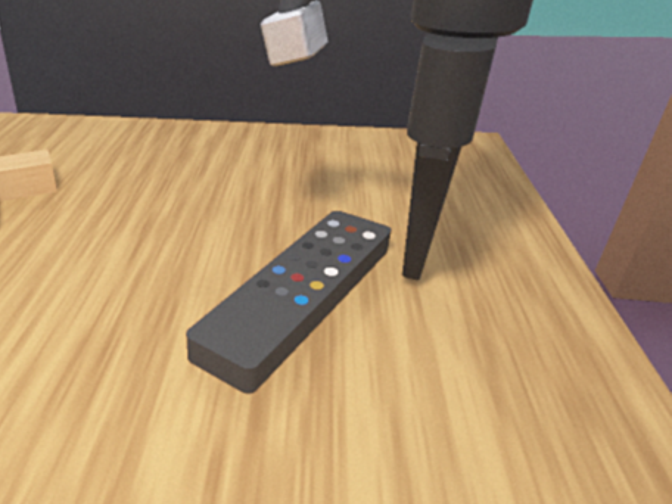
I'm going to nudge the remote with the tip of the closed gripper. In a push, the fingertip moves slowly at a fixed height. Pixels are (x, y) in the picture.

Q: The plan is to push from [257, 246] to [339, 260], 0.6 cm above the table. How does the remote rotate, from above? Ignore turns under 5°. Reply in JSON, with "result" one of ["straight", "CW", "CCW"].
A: {"result": "CW"}

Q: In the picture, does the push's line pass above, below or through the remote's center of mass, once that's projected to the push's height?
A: Above it

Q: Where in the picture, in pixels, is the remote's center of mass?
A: [300, 286]

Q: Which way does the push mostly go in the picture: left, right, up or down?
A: right
